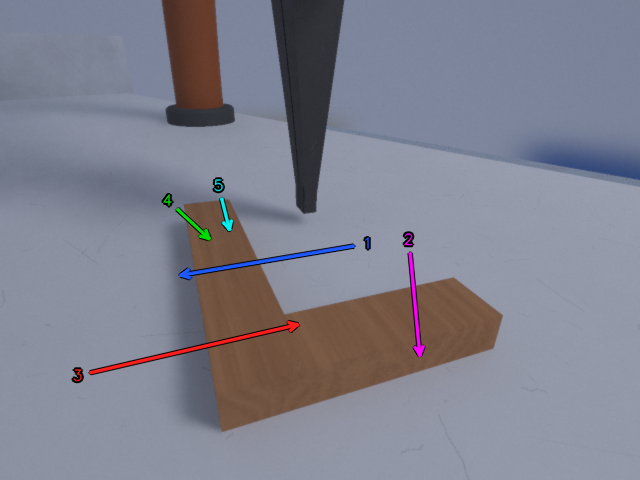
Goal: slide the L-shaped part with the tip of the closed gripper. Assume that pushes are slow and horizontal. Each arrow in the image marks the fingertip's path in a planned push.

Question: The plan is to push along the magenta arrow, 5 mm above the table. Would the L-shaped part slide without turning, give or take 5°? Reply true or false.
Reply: false

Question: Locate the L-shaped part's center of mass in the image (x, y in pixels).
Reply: (273, 289)
